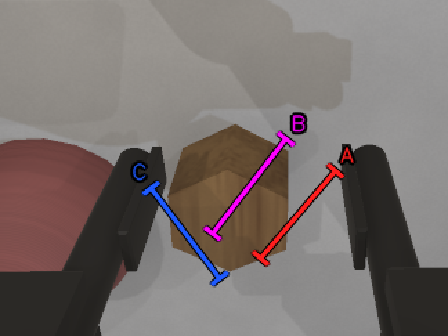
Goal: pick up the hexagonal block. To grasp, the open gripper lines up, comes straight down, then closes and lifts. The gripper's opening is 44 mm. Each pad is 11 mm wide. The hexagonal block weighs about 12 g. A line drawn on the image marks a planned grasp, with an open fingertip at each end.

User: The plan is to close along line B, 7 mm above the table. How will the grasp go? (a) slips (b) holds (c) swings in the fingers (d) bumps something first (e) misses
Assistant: b
